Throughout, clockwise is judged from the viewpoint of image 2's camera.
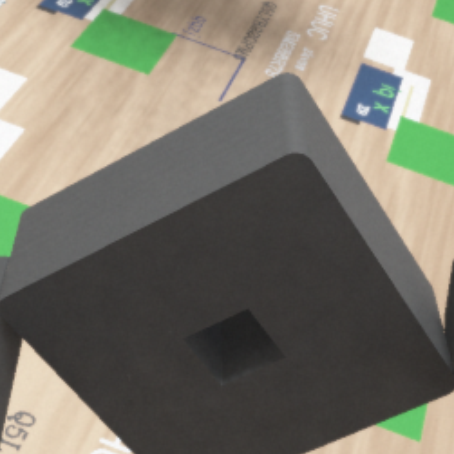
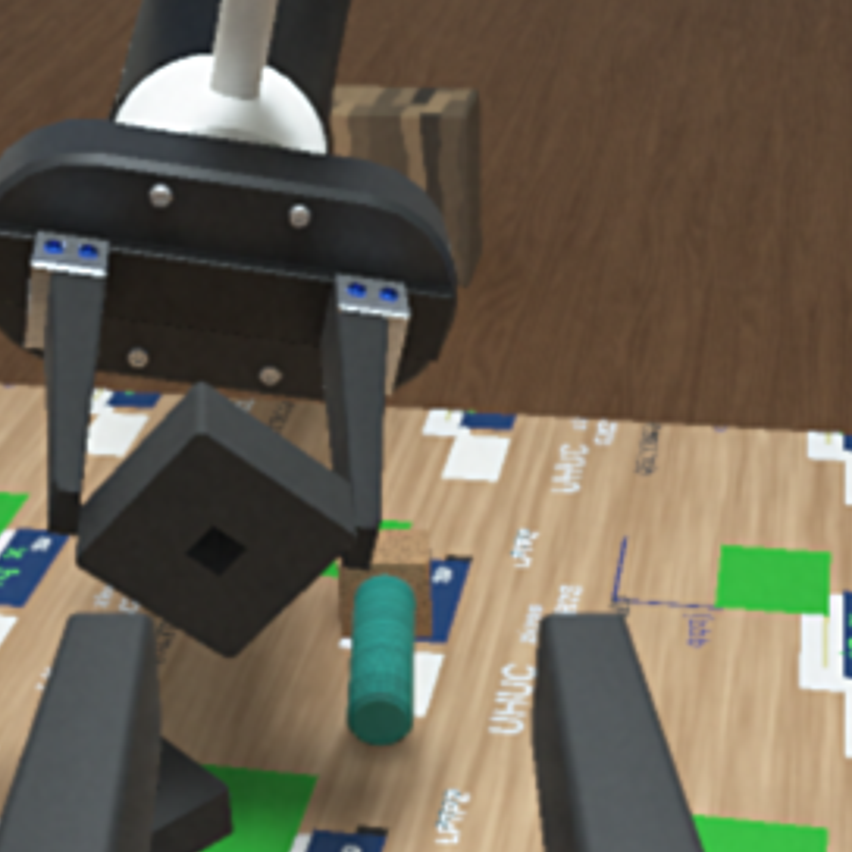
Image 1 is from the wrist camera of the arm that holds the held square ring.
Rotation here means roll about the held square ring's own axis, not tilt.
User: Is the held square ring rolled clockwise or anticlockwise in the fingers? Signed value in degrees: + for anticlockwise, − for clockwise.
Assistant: -31
